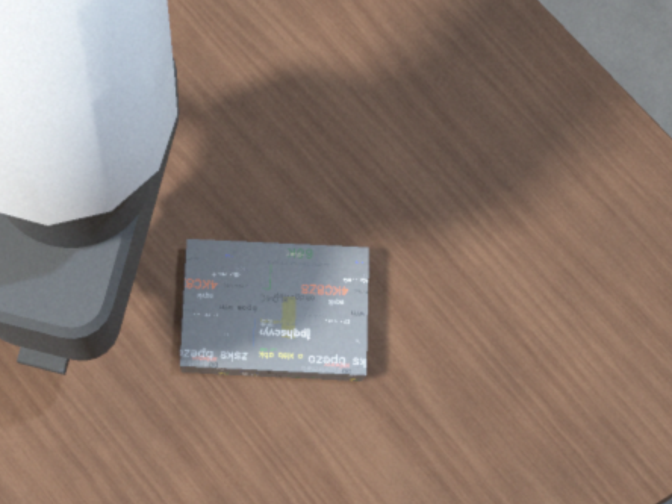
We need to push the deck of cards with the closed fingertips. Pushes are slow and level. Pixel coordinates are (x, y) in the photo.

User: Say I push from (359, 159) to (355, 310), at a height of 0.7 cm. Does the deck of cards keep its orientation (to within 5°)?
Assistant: No
